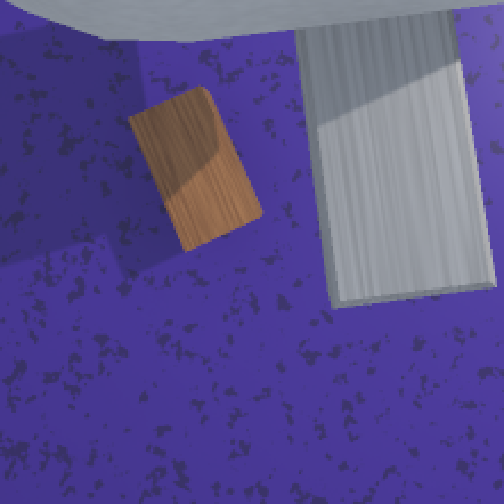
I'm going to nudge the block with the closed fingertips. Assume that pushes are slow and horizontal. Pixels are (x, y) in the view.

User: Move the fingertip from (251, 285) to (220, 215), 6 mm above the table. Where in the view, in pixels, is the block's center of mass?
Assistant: (198, 167)

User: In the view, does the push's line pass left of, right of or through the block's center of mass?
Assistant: Through it

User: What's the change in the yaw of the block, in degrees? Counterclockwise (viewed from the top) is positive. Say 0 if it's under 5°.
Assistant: 0
